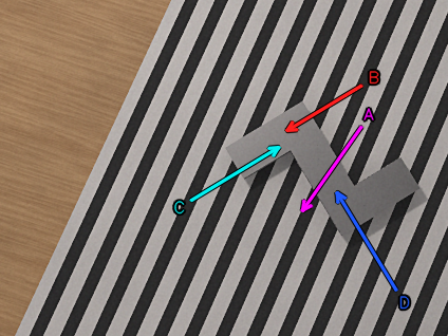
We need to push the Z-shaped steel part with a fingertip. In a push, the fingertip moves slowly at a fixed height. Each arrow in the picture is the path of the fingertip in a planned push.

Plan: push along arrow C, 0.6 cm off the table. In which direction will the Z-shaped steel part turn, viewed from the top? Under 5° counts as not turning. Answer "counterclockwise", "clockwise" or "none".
clockwise
